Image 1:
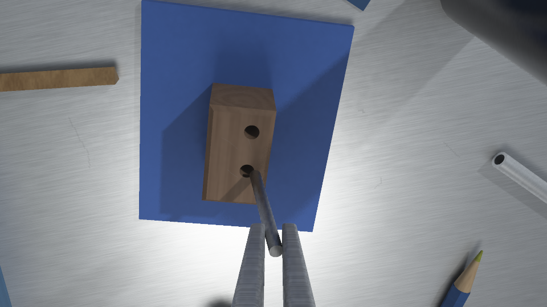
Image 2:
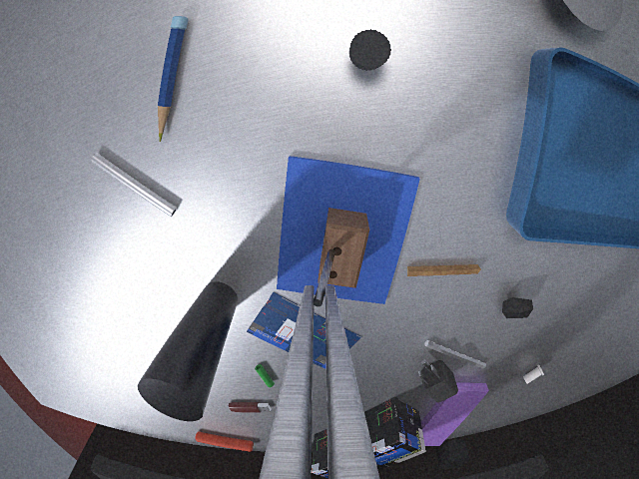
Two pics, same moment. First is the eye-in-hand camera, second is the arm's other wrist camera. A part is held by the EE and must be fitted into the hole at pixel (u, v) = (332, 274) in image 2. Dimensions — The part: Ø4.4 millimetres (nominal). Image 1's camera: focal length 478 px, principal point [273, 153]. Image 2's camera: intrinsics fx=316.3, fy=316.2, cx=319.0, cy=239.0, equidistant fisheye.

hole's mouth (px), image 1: [251, 132]
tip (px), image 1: [255, 175]
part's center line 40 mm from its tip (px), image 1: [271, 234]
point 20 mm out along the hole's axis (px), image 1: [252, 156]
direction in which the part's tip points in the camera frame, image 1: [-0.17, -0.44, 0.88]
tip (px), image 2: [331, 252]
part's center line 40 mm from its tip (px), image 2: [320, 292]
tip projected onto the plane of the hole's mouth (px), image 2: [331, 250]
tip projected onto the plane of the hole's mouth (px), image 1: [254, 172]
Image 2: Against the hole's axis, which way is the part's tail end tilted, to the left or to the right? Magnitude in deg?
left, 6 degrees
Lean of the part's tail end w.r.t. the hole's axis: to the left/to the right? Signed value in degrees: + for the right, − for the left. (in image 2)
-6
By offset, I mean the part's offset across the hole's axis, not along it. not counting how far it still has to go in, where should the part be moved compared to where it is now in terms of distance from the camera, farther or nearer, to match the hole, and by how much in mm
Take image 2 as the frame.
farther, 17.3 mm
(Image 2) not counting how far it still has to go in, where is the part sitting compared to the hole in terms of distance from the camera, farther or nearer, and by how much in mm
nearer, 17.3 mm
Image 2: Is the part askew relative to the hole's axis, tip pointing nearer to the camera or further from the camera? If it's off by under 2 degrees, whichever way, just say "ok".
ok
